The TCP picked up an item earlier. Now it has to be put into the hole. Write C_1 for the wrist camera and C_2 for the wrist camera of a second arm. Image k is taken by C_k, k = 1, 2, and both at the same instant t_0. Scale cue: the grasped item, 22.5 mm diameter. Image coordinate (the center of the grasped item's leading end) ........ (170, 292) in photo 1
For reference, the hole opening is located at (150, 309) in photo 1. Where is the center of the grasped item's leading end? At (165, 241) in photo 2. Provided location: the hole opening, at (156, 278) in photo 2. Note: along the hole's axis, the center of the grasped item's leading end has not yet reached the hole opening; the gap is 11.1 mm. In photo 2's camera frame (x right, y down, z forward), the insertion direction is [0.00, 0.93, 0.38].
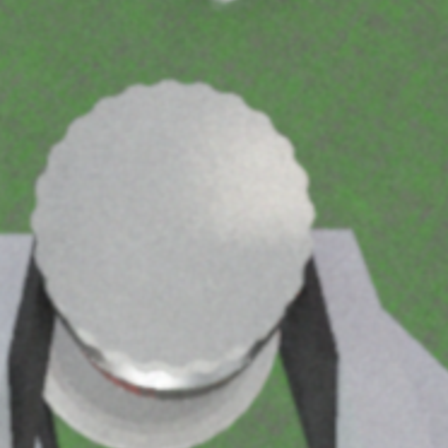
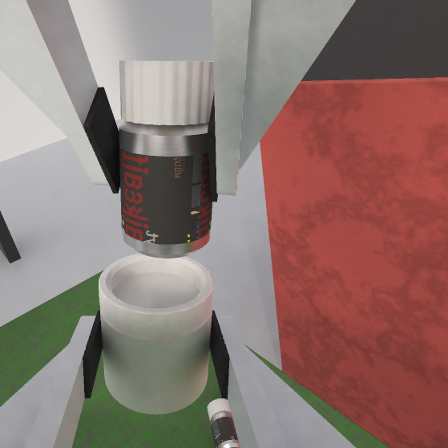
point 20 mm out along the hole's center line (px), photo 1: (146, 286)
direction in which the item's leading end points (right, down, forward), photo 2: [-0.01, 0.93, 0.38]
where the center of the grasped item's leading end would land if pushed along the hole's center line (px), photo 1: (170, 304)
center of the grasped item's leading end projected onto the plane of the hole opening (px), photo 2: (165, 278)
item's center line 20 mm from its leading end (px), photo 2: (167, 165)
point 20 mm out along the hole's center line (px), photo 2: (156, 209)
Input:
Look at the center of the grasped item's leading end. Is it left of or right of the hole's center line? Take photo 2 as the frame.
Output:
right
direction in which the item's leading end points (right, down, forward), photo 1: [0.00, 0.42, 0.91]
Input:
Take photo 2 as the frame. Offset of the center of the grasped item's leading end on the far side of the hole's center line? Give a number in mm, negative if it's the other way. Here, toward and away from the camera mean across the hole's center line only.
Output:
0
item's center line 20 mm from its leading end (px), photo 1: (171, 264)
